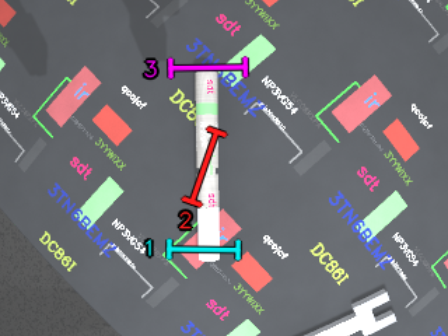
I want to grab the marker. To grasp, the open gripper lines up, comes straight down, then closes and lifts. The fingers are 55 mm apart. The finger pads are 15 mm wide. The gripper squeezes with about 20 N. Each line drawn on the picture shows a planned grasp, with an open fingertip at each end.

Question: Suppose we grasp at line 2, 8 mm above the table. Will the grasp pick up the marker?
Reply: No.
